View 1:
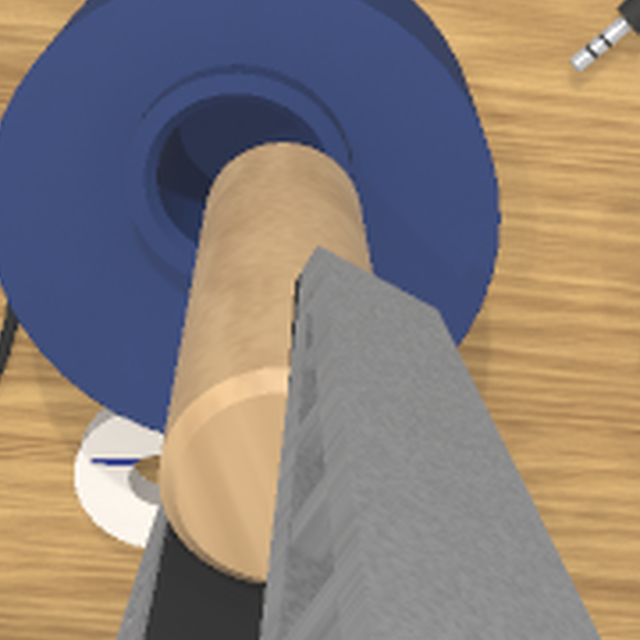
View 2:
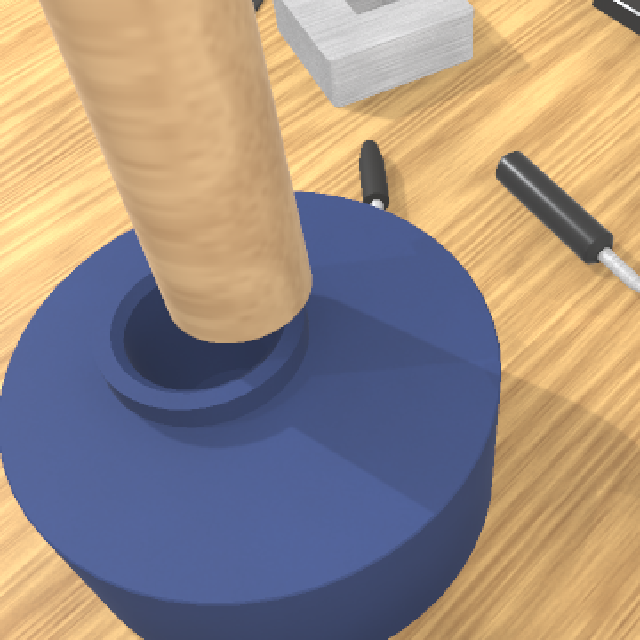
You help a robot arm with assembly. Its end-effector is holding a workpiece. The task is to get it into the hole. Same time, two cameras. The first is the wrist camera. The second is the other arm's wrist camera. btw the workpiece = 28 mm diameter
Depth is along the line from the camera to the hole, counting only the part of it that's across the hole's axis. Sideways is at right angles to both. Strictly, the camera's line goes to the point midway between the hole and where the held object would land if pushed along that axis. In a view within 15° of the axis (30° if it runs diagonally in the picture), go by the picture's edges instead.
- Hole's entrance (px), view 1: (238, 185)
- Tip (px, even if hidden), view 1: (283, 214)
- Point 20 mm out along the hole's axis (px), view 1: (230, 227)
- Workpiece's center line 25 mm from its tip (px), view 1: (283, 263)
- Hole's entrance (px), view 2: (198, 320)
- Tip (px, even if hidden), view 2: (241, 295)
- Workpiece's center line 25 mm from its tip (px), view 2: (209, 191)
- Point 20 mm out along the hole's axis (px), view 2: (170, 247)
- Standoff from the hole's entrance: 2.5 mm
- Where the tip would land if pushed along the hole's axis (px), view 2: (244, 304)
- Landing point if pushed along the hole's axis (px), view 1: (283, 209)
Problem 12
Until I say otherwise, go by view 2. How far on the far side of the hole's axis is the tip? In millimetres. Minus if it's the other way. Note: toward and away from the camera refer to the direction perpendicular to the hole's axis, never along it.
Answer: 0.3
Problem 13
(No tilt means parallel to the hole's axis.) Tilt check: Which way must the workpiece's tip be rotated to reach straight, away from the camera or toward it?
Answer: The tip must be rotated 4° away from the camera.
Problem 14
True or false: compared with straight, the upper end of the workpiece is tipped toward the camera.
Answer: False
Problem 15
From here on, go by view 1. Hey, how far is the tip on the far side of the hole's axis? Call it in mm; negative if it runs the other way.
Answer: 3.4
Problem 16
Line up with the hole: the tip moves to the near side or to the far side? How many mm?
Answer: Near side, 3.4 mm
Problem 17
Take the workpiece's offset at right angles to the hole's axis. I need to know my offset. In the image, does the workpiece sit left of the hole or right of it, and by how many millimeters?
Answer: Right of it, 8.7 mm
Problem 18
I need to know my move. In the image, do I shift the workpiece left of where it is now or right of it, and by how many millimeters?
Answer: Left of it, 8.7 mm
